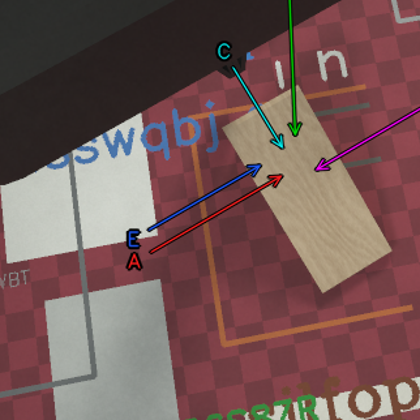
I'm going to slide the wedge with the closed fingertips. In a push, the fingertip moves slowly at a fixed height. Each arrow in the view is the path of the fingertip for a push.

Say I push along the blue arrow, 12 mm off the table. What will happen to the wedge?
It slides, and turns clockwise by about 10° (seen from above).

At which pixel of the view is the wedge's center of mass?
[299, 175]

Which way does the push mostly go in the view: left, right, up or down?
right
